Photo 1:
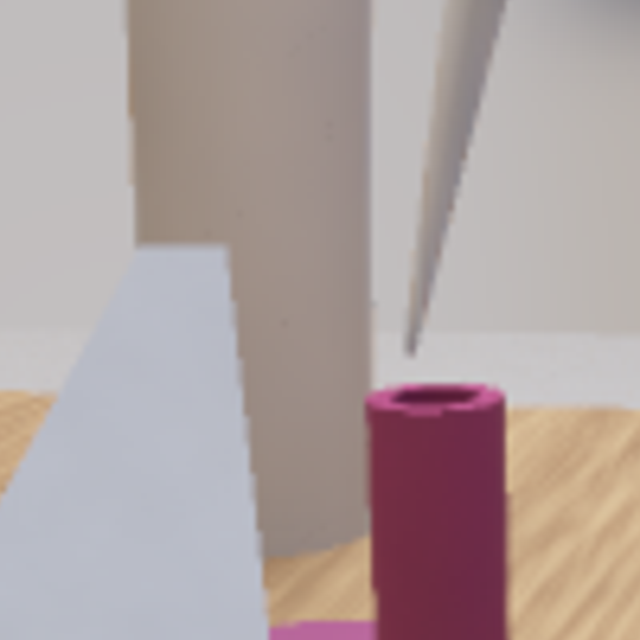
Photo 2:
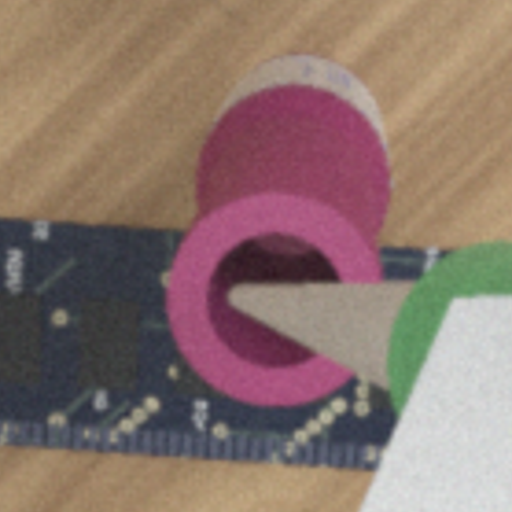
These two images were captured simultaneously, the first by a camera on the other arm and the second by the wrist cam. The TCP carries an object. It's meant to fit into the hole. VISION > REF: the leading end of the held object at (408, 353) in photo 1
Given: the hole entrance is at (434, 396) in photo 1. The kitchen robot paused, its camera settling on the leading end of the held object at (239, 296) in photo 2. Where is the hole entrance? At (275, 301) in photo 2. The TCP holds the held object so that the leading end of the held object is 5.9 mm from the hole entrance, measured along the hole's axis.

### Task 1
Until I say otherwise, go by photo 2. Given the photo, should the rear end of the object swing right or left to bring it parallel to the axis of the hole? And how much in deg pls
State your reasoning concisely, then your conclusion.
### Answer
Tip at (239, 296)
30 mm back along its center line: (361, 326)
If it were straight, that would be at (216, 391)
The difference has a component of 145.4 px right
At about 15.02 px/mm, that's 145.4 / 15.02 = 9.7 mm
Its rear end leans asin(9.7 / 30) = 19° that way, so its tip points left
Final answer: left, 19°
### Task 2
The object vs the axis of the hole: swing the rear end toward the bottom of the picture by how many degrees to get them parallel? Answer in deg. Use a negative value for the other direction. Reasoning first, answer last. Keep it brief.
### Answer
Tip at (239, 296)
30 mm back along its center line: (361, 326)
If it were straight, that would be at (216, 391)
The difference has a component of 58.2 px toward the top of the picture
At about 14.61 px/mm, that's 58.2 / 14.61 = 4.0 mm
Its rear end leans asin(4.0 / 30) = 8° that way, so its tip points toward the bottom of the picture
Final answer: 8
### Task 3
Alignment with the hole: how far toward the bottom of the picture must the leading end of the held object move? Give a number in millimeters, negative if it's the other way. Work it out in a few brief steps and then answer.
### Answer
Tip at (239, 296), hole at (275, 301)
Gap along the axis ≈ 5.9 mm
Pushed straight in, it lands at (242, 282)
Its miss has a component of 19.4 px toward the top of the picture
Scale that way ≈ 11.58 px/mm
Offset = 19.4 / 11.58 = 1.7 mm
Final answer: 1.7
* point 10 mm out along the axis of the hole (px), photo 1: (432, 322)
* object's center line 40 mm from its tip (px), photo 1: (463, 60)
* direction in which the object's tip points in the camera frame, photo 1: [-0.19, 0.98, -0.03]
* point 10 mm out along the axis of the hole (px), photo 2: (271, 328)
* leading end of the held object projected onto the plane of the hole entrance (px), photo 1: (410, 397)
